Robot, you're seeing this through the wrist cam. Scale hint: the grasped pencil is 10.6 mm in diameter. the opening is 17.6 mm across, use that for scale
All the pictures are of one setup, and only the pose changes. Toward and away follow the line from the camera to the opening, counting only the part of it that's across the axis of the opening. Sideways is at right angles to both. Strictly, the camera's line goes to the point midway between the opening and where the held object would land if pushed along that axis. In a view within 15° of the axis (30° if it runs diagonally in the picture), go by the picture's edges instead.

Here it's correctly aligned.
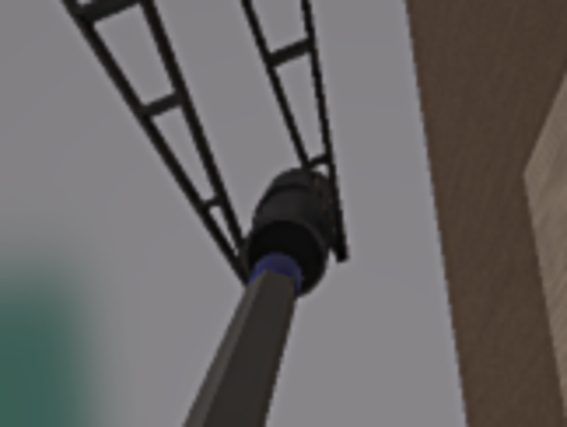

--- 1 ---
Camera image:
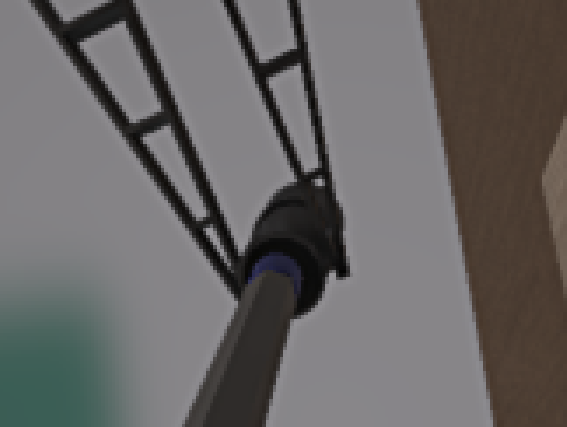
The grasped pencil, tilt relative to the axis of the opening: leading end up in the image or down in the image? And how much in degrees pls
0.6 degrees up
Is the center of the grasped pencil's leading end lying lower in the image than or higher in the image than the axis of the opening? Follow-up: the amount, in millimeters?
2 mm higher
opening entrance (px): [281, 276]

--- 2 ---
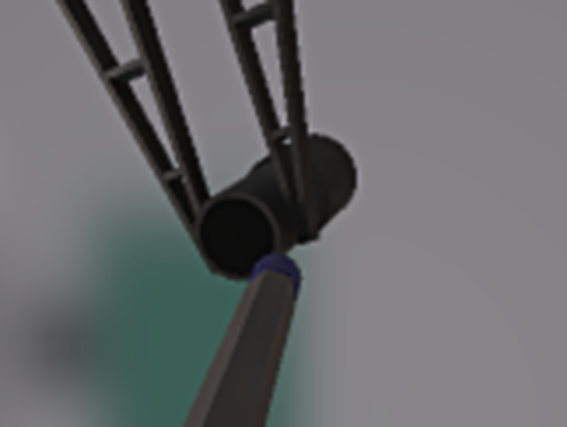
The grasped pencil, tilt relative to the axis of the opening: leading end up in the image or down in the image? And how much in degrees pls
3.4 degrees down
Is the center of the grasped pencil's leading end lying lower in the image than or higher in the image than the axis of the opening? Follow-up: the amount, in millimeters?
7 mm lower
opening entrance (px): [236, 237]

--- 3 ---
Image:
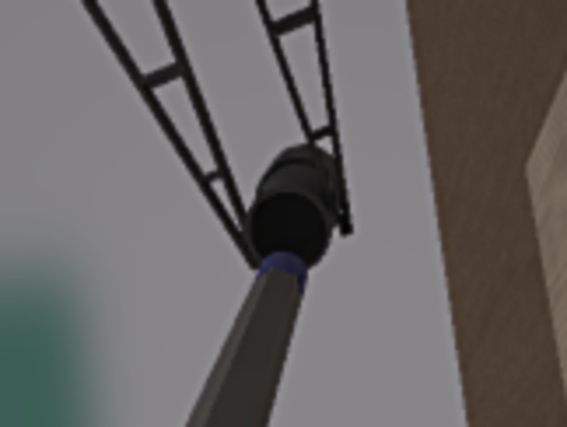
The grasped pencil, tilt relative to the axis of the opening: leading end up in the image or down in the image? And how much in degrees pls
0.2 degrees up
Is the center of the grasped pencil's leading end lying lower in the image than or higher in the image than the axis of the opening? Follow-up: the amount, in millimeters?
6 mm lower
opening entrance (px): [287, 230]

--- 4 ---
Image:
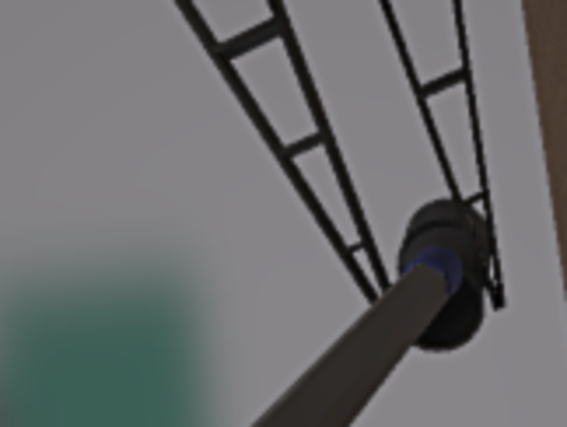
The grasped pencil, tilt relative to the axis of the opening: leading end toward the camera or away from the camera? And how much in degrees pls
2.0 degrees toward
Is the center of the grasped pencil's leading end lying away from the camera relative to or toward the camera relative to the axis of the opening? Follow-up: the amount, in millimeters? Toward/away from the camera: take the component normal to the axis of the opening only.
8 mm toward
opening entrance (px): [437, 307]

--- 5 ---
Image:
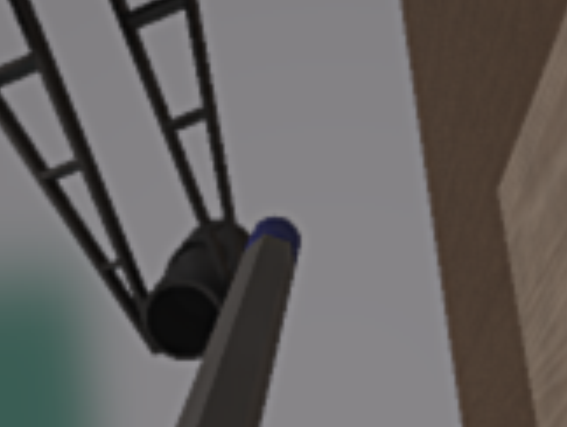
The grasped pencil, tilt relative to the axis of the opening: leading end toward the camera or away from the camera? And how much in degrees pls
3.6 degrees toward
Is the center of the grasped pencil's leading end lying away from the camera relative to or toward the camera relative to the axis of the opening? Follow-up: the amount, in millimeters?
32 mm toward
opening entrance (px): [183, 320]

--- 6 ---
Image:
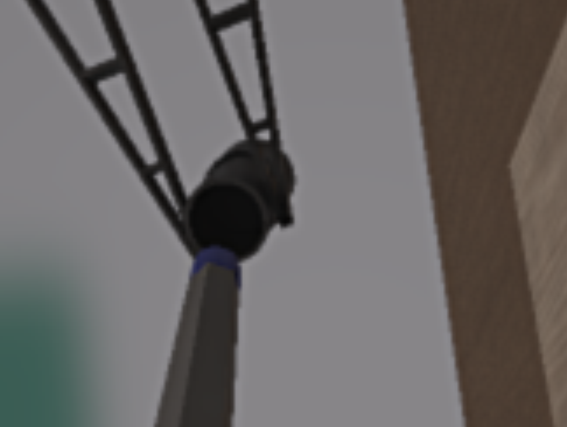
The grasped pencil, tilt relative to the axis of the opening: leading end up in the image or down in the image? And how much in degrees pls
0.8 degrees up
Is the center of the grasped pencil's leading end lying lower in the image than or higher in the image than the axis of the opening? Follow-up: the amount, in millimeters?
6 mm lower
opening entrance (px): [226, 221]

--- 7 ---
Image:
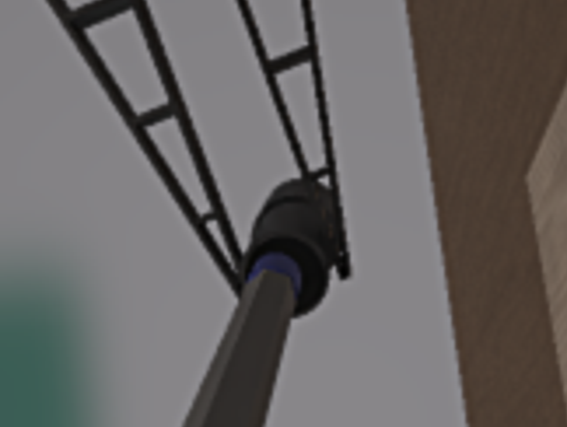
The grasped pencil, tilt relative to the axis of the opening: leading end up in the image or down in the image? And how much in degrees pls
0.0 degrees
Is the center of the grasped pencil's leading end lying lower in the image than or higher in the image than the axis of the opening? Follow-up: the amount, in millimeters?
1 mm higher
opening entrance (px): [284, 275]
